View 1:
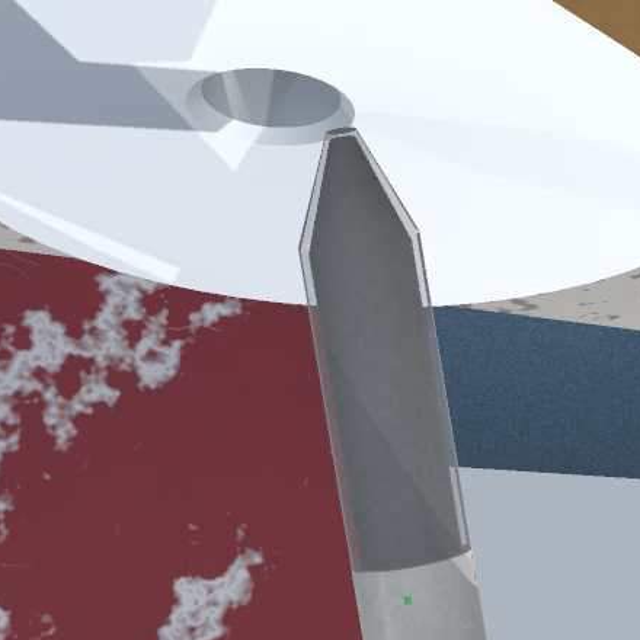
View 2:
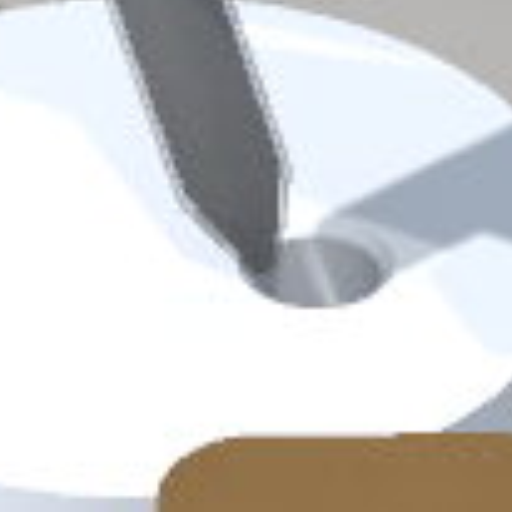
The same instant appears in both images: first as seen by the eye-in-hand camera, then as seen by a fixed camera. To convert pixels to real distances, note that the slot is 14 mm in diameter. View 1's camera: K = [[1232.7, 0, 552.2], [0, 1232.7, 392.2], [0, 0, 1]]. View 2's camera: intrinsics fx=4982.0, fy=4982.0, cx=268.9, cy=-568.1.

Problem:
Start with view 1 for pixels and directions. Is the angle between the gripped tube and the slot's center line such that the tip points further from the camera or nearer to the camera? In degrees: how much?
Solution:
nearer, 14.7 degrees
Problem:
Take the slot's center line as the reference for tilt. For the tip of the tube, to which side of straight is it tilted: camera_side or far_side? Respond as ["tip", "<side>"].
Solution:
["tip", "camera_side"]
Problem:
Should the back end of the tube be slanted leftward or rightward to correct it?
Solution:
It should be slanted leftward.
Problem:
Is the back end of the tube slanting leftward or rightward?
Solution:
It slants rightward.
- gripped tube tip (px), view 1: (341, 130)
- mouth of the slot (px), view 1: (271, 109)
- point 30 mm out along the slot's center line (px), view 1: (262, 393)
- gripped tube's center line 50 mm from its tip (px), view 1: (419, 606)
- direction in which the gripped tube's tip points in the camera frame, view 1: [-0.16, -0.99, -0.04]
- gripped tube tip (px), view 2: (266, 272)
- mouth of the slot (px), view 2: (316, 262)
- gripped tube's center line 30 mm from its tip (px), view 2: (180, 33)
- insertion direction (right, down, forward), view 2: [-0.01, 0.90, 0.43]
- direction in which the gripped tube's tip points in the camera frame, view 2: [0.30, 0.89, 0.34]
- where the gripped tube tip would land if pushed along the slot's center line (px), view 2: (265, 287)
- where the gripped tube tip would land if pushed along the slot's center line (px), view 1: (341, 114)
